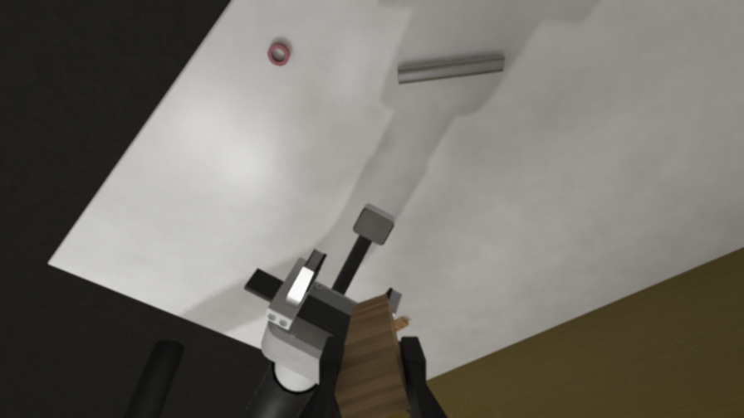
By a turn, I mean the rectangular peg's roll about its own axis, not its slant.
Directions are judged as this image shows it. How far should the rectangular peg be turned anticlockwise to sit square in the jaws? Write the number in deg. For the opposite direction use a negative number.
-19
